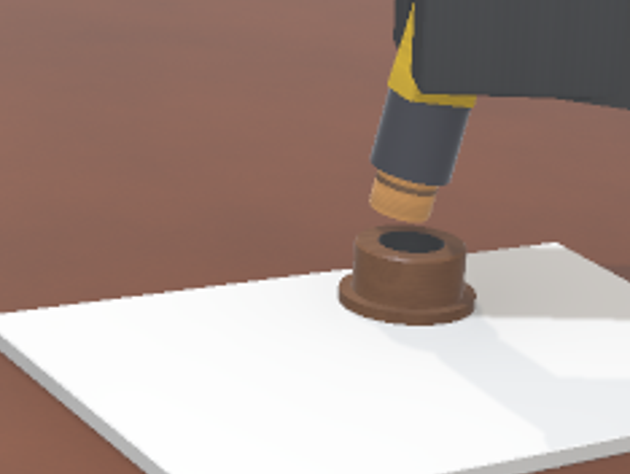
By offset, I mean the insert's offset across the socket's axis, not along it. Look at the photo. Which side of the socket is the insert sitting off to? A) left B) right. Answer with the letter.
A
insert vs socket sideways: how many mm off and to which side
2.2 mm, left
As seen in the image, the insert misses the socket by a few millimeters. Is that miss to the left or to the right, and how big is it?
To the left, 2.2 mm
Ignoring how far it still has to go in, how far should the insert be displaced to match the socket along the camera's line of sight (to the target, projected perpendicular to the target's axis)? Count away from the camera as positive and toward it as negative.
-6.1 mm
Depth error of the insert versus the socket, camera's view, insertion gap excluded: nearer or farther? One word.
farther
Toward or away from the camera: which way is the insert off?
Away from the camera
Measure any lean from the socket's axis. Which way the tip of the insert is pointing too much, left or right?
It points too much to the left.
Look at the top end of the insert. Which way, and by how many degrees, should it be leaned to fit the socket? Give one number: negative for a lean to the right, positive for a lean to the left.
+11°
